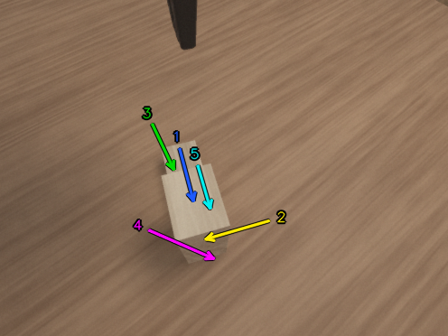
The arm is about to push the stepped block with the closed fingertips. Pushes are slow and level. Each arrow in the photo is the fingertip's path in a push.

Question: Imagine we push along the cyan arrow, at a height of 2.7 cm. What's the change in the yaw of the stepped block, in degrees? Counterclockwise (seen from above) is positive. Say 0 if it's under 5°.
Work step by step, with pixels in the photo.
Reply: The push goes from [197, 166] to [210, 208].
In the photo, it goes mostly down.
The center of mass is at [194, 206].
The push's line passes right of the center of mass.
Pushing down, right of the center of mass, turns it clockwise.
Answer: -18
